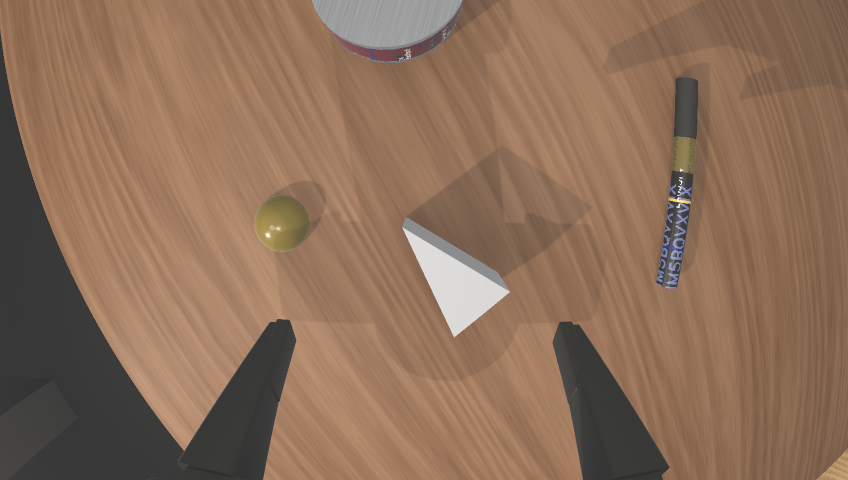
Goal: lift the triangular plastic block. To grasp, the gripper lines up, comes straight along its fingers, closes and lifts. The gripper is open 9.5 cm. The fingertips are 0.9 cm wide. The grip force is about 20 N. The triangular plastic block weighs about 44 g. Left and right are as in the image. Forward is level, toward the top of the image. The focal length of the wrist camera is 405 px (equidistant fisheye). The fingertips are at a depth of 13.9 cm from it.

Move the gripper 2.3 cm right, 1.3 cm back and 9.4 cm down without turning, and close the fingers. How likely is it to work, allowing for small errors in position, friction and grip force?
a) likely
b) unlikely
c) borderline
c

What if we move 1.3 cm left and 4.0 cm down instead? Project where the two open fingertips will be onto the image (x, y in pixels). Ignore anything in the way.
(294, 294) and (502, 297)

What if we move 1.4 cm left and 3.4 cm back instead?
(271, 403) and (509, 411)

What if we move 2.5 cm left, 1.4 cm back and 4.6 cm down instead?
(277, 317) and (472, 321)

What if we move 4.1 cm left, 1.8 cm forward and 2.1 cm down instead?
(216, 264) and (441, 269)

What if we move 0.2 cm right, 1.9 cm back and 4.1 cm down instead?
(328, 332) and (529, 333)

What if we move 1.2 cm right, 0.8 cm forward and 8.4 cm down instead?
(360, 256) and (531, 257)

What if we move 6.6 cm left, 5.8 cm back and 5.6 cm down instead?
(228, 377) and (390, 390)

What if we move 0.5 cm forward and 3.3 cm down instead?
(315, 290) and (533, 292)
